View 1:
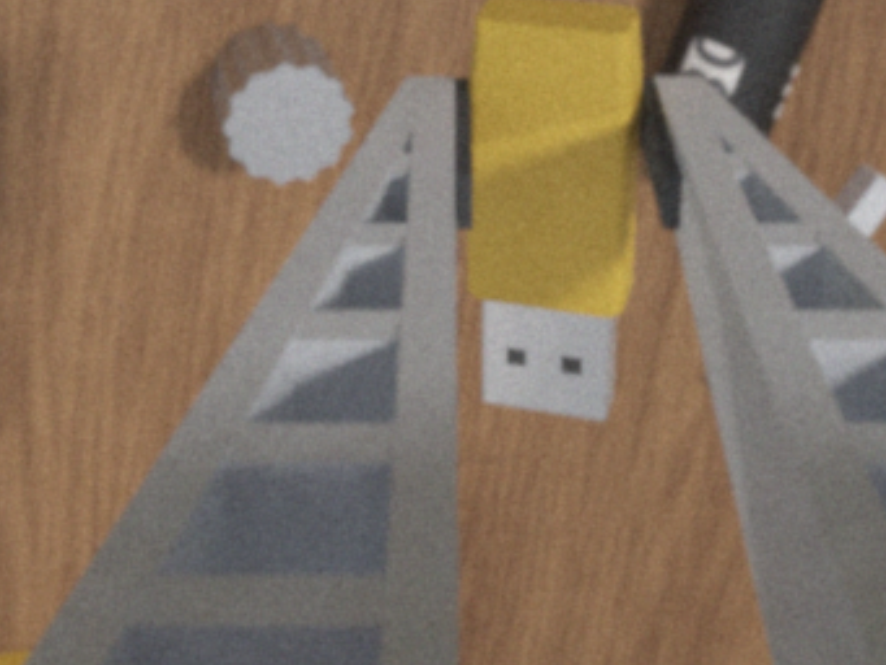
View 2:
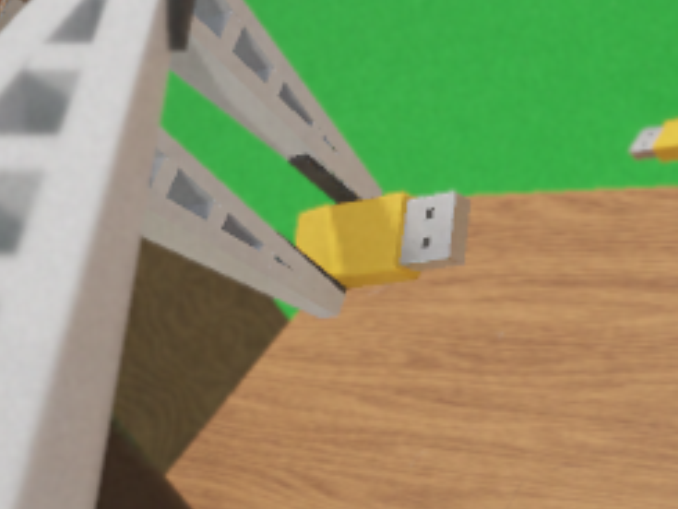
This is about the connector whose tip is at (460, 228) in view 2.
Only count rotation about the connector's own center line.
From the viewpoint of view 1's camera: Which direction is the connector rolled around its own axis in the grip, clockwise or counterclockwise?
Clockwise
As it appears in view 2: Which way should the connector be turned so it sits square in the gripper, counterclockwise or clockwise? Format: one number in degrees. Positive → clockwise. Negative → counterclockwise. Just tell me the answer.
15
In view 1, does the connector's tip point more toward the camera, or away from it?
Away
